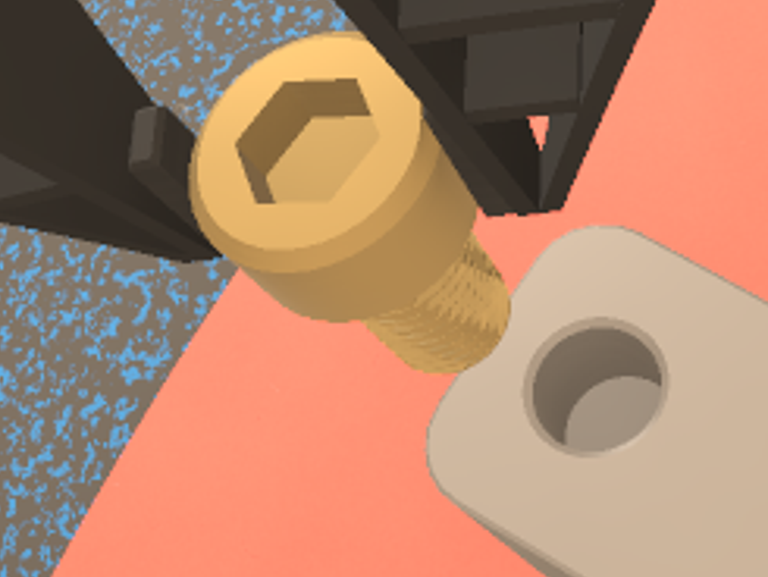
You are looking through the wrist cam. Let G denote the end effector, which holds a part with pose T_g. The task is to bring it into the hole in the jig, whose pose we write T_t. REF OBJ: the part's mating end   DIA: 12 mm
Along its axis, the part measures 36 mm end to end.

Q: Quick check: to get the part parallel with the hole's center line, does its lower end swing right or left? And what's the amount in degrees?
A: 0°
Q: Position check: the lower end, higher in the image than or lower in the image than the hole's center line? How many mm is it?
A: Higher, 2 mm
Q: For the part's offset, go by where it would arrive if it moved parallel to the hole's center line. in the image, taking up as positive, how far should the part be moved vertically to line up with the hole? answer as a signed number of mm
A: -2 mm
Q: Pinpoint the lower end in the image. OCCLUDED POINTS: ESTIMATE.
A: (449, 315)
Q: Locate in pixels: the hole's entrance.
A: (595, 386)
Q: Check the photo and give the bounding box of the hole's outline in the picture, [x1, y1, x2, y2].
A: [530, 325, 660, 449]
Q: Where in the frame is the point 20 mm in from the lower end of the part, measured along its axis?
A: (378, 229)
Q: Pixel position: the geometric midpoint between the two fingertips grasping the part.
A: (367, 206)
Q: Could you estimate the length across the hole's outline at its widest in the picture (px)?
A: 133 px
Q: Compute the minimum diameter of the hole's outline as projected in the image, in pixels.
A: 121 px
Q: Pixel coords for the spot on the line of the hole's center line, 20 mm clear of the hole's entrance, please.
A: (552, 317)
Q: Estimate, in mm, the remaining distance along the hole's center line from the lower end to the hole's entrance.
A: 17 mm
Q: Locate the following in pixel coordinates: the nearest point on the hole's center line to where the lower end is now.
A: (560, 330)
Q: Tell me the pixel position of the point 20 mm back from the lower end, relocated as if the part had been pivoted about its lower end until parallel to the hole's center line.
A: (378, 229)
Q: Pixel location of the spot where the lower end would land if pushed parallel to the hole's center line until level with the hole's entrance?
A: (494, 371)
